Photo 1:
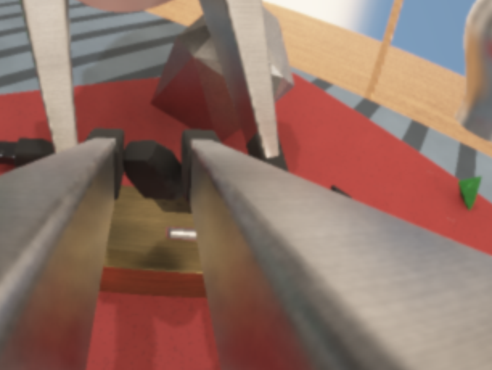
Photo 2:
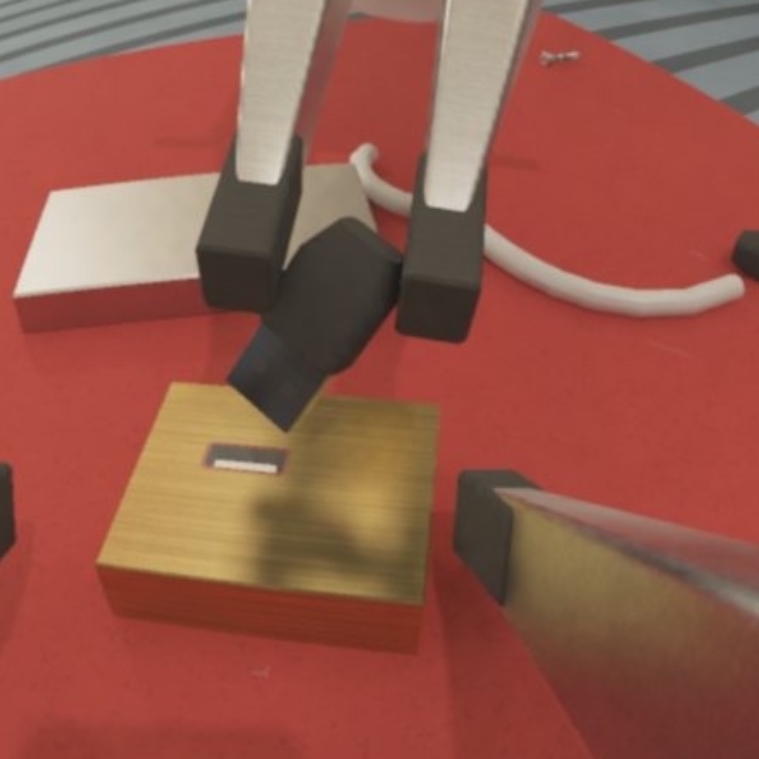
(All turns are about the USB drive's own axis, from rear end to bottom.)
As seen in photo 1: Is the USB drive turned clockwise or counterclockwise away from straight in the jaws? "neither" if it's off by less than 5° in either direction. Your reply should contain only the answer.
Clockwise
